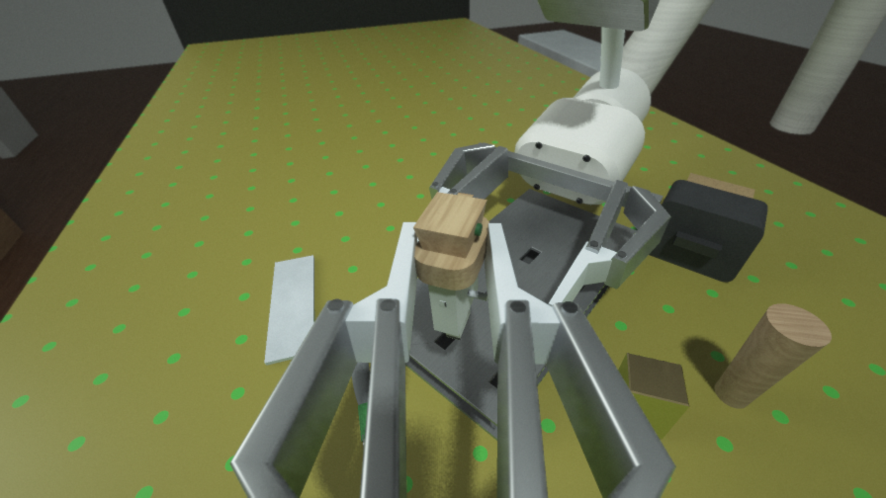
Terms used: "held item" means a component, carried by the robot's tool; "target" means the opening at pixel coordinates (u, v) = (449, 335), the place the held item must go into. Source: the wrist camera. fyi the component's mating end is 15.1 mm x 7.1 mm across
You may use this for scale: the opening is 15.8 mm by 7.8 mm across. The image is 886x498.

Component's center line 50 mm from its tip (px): [453, 249]
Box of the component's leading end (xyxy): [446, 313, 469, 340]
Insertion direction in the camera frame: [0.02, 0.76, 0.65]
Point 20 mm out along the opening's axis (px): [448, 312]
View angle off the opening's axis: 35 degrees
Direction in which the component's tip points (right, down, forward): [0.05, 0.75, 0.66]
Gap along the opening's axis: 26.4 mm
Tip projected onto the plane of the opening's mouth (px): [458, 357]
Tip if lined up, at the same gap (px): [448, 304]
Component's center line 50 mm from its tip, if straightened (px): [457, 249]
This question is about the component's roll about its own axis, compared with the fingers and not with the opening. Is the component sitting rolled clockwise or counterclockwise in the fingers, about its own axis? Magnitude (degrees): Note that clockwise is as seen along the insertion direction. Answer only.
Clockwise, 20 degrees
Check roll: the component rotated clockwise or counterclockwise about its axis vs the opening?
Counterclockwise
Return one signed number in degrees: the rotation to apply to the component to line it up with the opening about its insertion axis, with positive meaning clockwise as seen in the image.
20
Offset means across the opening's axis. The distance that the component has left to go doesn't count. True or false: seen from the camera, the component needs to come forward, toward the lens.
False
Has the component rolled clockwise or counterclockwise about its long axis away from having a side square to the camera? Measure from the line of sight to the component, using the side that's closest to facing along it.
Clockwise
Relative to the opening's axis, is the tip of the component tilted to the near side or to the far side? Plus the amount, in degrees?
0 degrees
